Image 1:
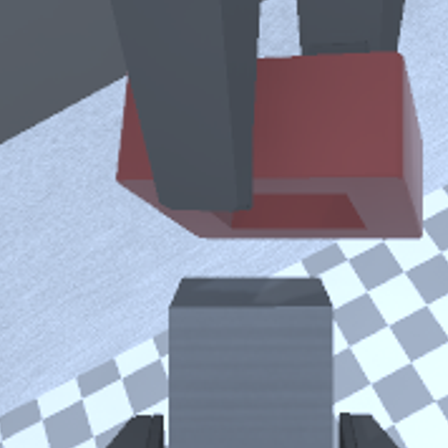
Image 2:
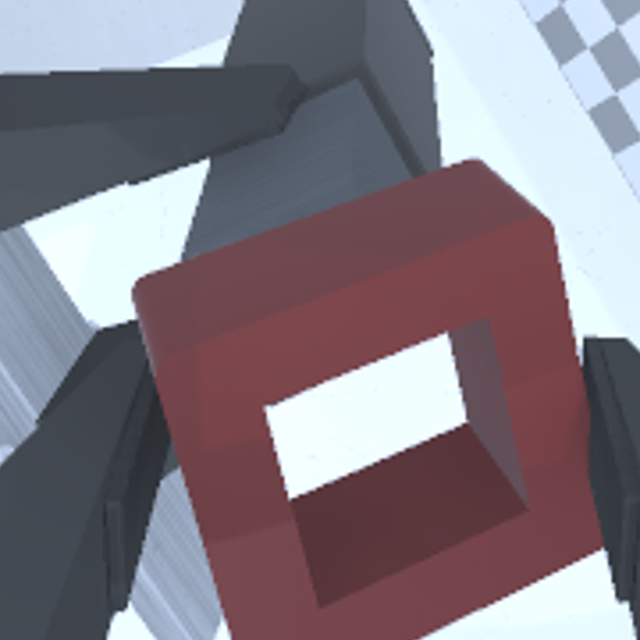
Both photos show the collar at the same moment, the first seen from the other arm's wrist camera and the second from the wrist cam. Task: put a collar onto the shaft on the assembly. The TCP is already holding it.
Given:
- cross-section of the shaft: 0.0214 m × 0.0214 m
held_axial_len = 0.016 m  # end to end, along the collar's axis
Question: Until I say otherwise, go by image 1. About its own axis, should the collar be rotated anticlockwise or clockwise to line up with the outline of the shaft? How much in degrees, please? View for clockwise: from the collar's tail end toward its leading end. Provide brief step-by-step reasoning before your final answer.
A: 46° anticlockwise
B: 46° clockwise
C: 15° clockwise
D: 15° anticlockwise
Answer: Across its leading end, its midline runs from (160, 213) to (415, 212)
Matched to the shaft, that would run from (153, 205) to (413, 220)
So it's rolled about 15° clockwise
Final answer: D

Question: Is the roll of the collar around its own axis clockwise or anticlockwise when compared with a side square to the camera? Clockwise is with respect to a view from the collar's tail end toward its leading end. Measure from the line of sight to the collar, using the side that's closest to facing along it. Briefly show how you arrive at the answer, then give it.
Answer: Across its leading end, its midline runs from (160, 213) to (415, 212)
Square to the camera, that would run from (153, 206) to (413, 219)
So it's rolled about 13° clockwise
Final answer: clockwise

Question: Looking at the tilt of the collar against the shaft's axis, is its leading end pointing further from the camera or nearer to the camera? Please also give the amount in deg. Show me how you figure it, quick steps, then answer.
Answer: If it were straight, the collar would be seen about 84° from end-on
It's seen about 103° from end-on
Its tail end leans 103 - 84 = 19° further from the camera, so its leading end points nearer to the camera
Final answer: 19° nearer

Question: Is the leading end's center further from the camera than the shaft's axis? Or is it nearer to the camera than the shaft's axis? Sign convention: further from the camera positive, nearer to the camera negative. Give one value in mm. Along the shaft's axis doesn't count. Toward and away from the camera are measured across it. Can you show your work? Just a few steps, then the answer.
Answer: Image 1: leading end at (283, 212), shaft at (251, 290)
Image 2: leading end at (353, 374), shaft at (309, 297)
Let g be the gap along the axis, d the offset away from image 1's camera, and s the offset to the right in image 1
s ≈ 4.7 mm
In image 1 it looks 11.1 mm out along the axis: 0.98 g + 0.19 d = 11.1
In image 2 it looks 5.5 mm across the axis (right is positive): 0.85 d + 0.53 s = 5.5
Solving: g = 10.6 mm, d = 3.5 mm
Final answer: +3.5

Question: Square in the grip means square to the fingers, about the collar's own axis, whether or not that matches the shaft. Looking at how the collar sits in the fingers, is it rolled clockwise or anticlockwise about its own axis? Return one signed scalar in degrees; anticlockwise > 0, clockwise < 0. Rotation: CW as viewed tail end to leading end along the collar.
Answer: +14

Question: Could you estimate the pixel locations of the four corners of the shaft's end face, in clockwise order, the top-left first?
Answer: (181, 277), (320, 276), (333, 306), (168, 307)

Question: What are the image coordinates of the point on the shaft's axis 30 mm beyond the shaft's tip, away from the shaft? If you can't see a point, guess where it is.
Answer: (250, 79)

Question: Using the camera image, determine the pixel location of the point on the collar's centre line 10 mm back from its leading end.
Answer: (286, 147)

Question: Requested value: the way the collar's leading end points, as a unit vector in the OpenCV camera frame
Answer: [-0.05, 0.94, -0.34]

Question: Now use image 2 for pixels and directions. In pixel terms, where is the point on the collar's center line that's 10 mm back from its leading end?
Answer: (383, 425)

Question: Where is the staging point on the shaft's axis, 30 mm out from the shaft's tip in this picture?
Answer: (288, 482)

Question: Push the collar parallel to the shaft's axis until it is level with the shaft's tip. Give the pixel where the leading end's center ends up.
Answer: (356, 317)

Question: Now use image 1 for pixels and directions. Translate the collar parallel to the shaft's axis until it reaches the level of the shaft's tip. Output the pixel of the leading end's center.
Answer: (283, 286)

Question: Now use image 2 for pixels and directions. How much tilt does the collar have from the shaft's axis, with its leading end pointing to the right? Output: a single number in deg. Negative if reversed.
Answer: -18
